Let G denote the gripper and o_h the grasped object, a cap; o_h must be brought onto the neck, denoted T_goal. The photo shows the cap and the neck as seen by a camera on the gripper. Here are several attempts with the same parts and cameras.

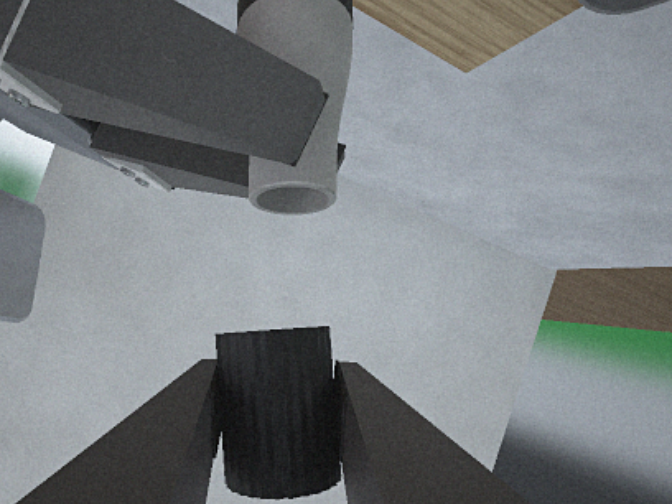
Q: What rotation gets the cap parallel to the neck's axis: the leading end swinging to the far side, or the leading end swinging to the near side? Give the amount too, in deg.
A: Far side, 5°
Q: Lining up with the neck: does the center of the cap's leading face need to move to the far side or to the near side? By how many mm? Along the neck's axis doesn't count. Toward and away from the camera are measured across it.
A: Near side, 2.1 mm
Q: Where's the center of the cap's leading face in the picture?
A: (272, 329)
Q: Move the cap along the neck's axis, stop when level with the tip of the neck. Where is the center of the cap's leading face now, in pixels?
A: (274, 204)

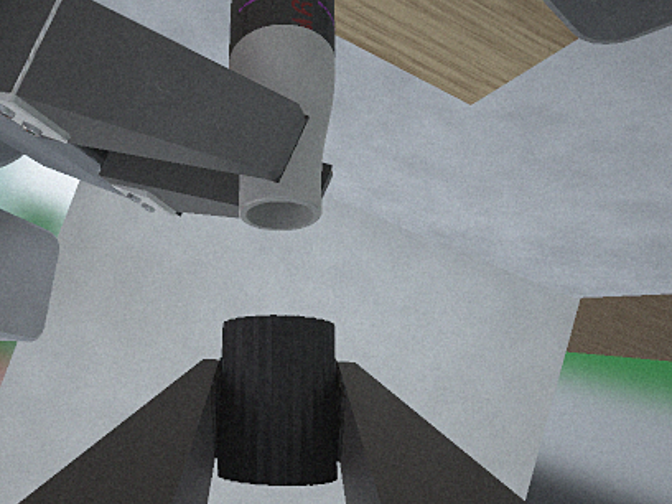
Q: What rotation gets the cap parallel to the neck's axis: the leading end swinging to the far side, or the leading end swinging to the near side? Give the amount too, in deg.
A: 0°
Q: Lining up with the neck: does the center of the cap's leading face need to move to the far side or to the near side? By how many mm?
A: 0.0 mm
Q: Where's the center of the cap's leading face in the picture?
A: (278, 325)
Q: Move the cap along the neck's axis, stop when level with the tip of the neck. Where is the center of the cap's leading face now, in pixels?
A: (279, 216)

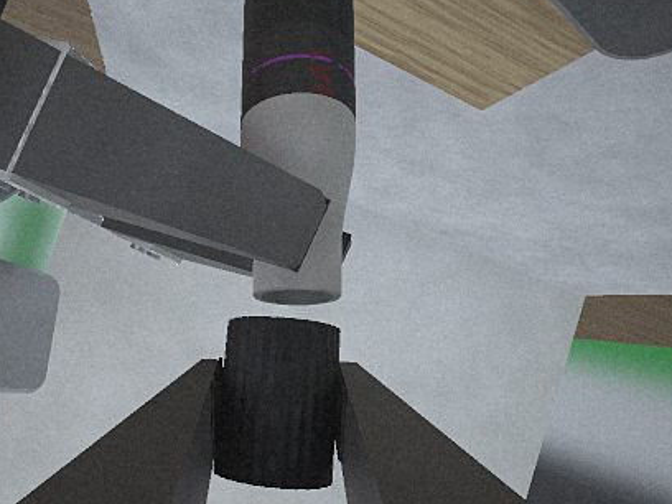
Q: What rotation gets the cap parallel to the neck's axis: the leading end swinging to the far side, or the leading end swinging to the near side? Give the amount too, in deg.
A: Near side, 1°
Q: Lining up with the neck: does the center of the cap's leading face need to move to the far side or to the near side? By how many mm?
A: Near side, 1.9 mm
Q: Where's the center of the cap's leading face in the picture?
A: (283, 326)
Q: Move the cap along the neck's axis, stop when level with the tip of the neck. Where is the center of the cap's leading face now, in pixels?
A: (284, 299)

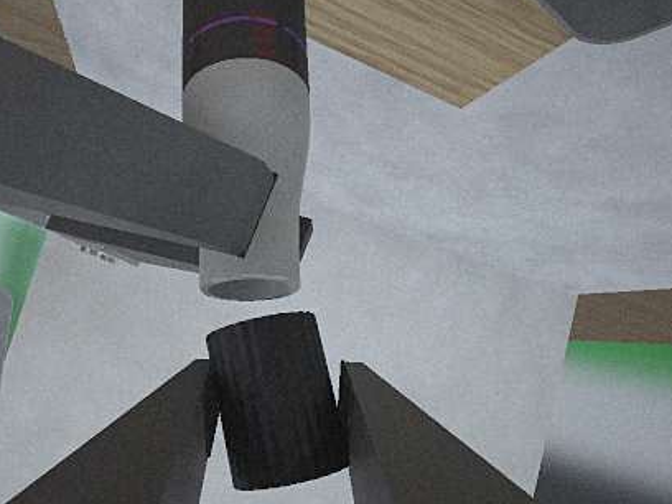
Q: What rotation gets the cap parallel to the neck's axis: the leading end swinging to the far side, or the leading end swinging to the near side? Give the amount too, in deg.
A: 0°
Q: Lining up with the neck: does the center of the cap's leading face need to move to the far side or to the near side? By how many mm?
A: Near side, 15.0 mm
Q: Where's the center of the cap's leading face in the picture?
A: (260, 327)
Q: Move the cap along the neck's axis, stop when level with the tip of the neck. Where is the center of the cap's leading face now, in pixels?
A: (259, 306)

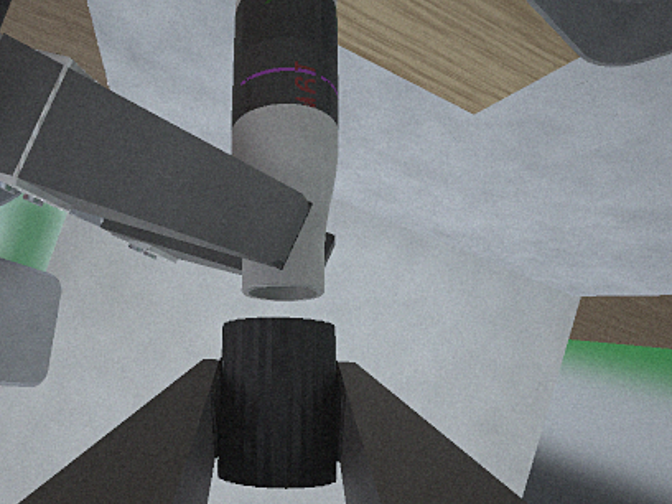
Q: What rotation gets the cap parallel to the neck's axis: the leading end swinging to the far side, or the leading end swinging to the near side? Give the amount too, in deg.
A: 0°
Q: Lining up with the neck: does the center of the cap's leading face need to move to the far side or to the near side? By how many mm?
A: Far side, 4.8 mm
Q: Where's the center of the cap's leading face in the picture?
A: (278, 326)
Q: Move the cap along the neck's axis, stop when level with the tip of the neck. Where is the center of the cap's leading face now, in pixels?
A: (279, 289)

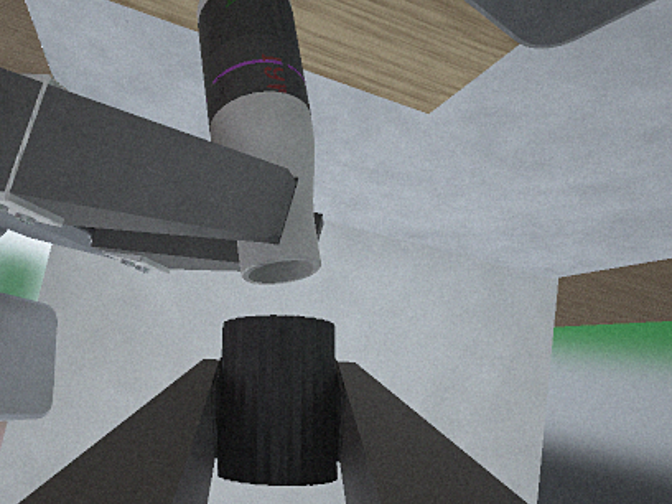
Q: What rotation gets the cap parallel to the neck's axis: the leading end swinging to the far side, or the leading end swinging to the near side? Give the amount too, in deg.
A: Far side, 2°
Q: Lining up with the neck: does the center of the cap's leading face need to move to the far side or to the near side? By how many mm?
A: Far side, 5.2 mm
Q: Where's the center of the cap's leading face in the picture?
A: (278, 325)
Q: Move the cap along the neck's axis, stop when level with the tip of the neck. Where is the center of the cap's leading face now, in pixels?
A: (270, 266)

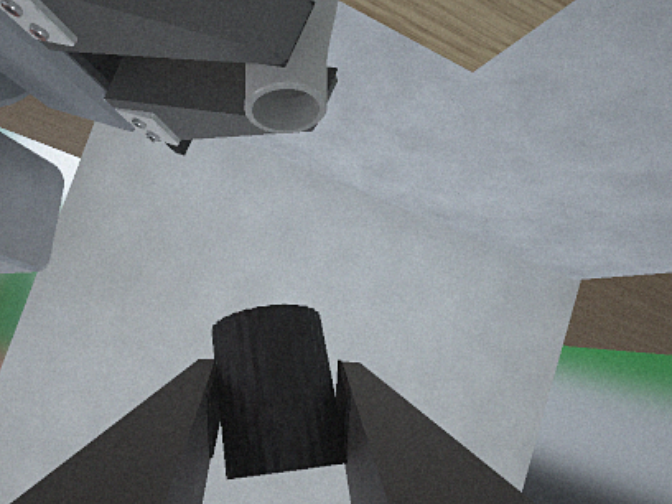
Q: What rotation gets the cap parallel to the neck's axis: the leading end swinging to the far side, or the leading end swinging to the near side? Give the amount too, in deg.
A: Near side, 8°
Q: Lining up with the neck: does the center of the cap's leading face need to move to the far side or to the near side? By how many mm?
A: Near side, 5.8 mm
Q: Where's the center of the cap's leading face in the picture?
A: (265, 324)
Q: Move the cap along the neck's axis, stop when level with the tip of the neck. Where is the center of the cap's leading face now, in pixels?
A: (269, 125)

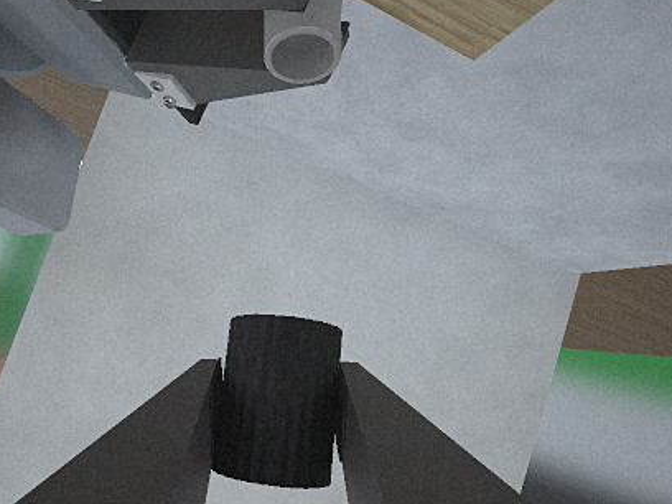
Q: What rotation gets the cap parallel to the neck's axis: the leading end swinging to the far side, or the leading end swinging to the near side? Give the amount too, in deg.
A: 0°
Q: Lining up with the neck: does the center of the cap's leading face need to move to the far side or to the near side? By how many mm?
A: Near side, 0.6 mm
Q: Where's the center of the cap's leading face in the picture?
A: (286, 326)
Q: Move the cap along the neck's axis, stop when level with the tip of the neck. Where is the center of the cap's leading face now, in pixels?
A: (288, 60)
